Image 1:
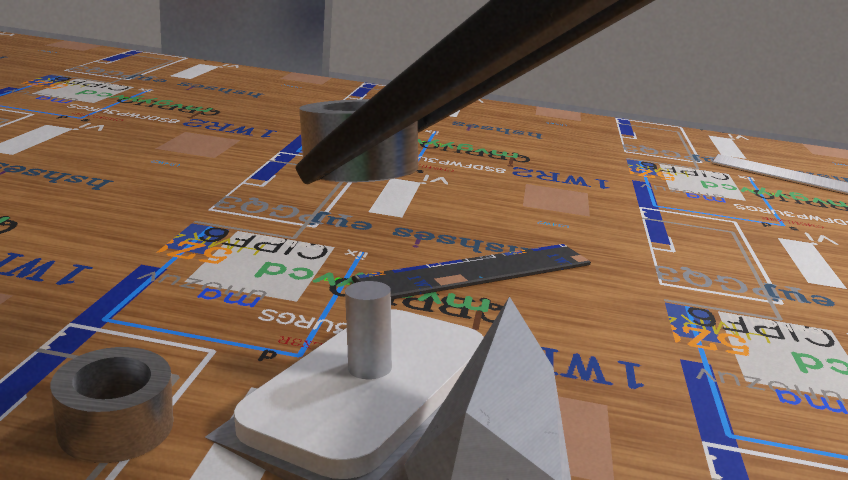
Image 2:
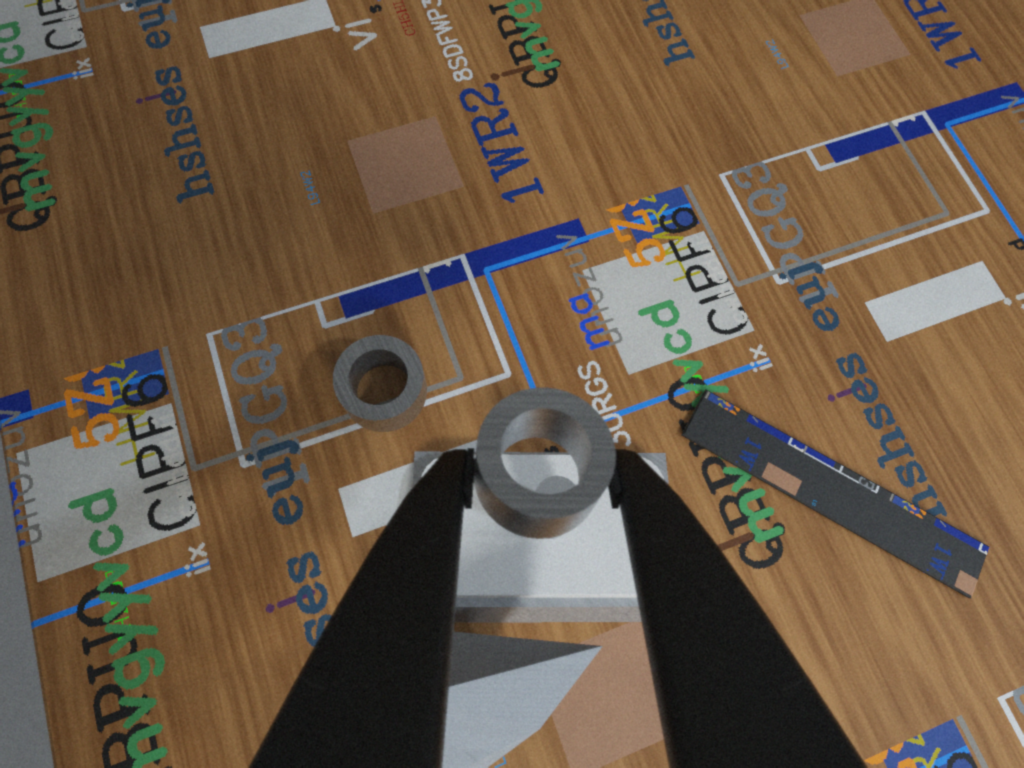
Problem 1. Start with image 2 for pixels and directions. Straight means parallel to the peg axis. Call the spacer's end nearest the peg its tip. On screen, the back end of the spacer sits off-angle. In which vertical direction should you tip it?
Down
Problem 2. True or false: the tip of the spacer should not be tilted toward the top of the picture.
False
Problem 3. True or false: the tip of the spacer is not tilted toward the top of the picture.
True
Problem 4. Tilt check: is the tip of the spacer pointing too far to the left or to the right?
left
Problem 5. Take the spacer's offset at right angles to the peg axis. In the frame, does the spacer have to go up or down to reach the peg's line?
It has to go up in the frame.
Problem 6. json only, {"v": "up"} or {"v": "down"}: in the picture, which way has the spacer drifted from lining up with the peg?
{"v": "down"}
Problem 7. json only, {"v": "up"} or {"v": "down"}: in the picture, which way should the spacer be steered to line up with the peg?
{"v": "up"}
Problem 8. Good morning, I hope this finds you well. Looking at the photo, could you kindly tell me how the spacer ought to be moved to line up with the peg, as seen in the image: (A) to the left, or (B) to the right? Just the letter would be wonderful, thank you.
B
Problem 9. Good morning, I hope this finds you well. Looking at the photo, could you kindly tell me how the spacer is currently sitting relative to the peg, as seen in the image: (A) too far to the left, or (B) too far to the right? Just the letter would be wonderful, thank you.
A
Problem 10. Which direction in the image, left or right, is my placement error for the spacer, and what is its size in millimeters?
Left, 8.4 mm
